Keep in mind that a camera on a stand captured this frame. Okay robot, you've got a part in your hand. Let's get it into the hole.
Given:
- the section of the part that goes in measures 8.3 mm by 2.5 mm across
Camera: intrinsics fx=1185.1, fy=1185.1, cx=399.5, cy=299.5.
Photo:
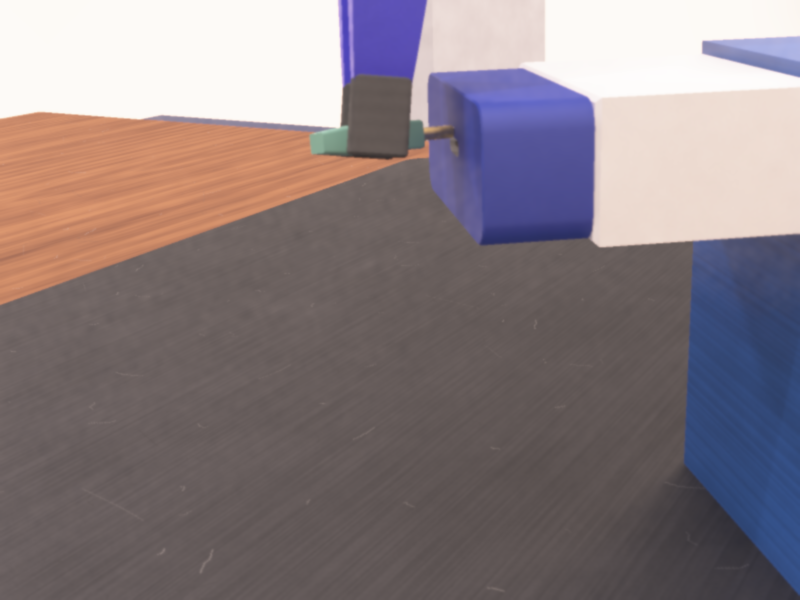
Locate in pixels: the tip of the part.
(445, 132)
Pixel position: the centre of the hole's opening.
(454, 146)
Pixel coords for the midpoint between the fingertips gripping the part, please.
(371, 156)
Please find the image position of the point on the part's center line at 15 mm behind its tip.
(376, 138)
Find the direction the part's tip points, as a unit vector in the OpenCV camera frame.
[0.90, -0.14, 0.41]
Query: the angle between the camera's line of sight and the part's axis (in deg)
63
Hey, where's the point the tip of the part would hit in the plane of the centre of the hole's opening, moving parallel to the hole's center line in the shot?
(451, 131)
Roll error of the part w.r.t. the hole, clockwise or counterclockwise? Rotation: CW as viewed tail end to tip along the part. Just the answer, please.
counterclockwise
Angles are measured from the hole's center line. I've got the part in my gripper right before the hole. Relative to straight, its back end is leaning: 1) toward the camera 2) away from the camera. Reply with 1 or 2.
1
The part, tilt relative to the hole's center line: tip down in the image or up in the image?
up
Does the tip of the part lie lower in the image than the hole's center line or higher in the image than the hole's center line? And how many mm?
2.8 mm higher
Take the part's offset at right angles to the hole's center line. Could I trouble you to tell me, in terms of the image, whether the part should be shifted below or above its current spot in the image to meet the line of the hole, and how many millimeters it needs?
Below, 2.8 mm
